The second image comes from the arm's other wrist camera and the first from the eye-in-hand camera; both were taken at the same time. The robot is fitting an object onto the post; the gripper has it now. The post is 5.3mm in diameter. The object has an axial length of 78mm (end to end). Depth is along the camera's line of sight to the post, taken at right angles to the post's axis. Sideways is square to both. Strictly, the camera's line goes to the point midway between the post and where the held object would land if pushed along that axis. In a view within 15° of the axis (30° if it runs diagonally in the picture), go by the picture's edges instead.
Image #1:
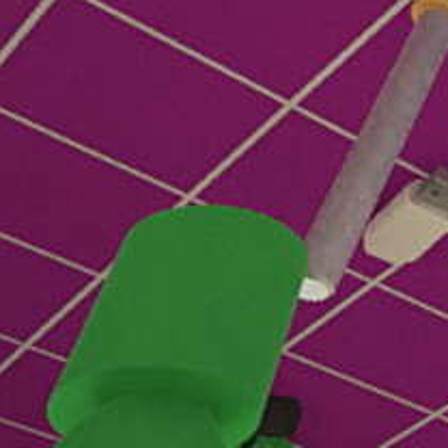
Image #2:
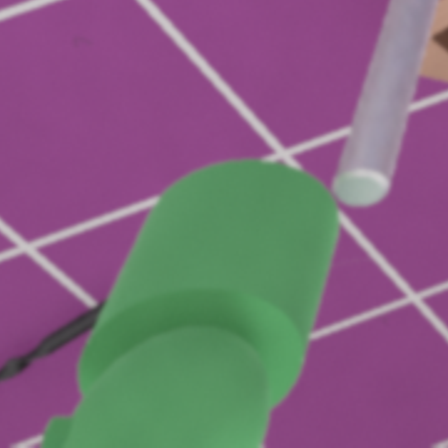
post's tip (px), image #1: [307, 289]
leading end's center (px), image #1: [219, 253]
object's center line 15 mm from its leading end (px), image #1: [166, 391]
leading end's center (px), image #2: [245, 226]
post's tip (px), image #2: [359, 191]
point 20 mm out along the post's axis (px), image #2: [308, 369]
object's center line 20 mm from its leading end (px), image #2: [184, 389]
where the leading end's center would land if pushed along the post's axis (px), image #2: [250, 215]
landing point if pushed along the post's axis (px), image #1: [226, 241]
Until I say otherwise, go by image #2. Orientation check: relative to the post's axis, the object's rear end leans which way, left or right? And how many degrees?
0 degrees
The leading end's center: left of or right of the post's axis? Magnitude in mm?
left, 9 mm
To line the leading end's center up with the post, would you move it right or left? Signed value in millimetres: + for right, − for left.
9
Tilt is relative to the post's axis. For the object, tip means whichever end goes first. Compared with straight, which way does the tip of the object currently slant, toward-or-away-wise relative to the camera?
Away from the camera
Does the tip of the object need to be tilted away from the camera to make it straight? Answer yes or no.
no
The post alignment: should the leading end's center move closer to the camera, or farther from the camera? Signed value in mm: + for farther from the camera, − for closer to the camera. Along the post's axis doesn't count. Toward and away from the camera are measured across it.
-5
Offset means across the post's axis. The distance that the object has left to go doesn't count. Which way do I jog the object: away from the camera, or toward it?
toward
